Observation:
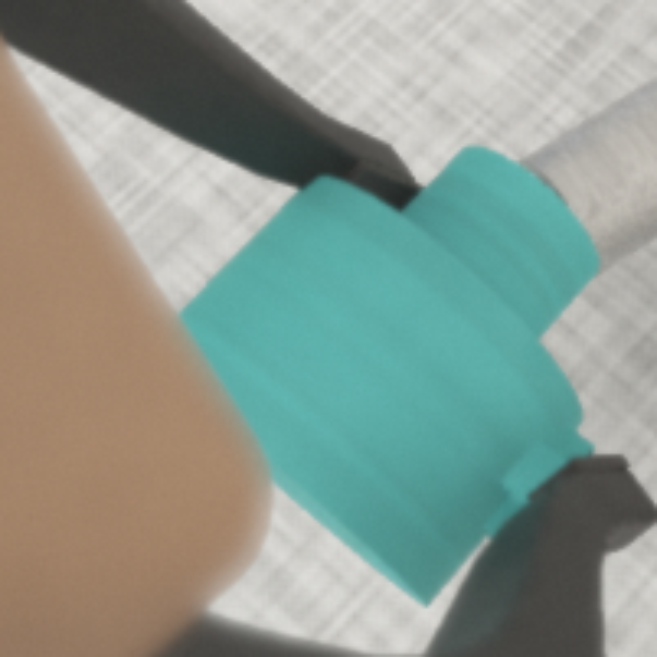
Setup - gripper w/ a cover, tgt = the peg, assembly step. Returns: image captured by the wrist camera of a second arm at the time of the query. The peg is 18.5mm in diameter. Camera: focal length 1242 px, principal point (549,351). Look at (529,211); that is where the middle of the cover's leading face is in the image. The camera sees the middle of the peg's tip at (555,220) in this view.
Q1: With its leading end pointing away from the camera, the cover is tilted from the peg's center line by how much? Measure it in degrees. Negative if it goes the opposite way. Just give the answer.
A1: 5
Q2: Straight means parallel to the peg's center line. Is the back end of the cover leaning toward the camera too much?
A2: Yes
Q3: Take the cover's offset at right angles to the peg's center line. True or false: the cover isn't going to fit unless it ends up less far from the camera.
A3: False
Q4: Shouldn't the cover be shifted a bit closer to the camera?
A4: No
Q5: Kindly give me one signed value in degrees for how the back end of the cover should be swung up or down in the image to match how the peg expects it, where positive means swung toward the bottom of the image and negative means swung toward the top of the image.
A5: -15°
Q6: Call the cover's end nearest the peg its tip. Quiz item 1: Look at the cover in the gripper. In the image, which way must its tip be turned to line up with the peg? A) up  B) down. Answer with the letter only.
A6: B
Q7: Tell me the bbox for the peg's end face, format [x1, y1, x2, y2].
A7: [516, 159, 596, 279]
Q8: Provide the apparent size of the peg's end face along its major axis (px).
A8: 140 px
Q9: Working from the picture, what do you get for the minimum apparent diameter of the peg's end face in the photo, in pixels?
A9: 36 px
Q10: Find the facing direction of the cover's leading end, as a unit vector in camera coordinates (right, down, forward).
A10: [0.63, -0.73, 0.25]
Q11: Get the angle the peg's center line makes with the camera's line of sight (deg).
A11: 75°
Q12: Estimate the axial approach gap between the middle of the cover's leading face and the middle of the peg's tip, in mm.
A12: 3.3 mm
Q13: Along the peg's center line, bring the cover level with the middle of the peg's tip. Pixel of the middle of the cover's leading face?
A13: (550,198)
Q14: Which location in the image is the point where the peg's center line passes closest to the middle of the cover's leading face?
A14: (535,233)
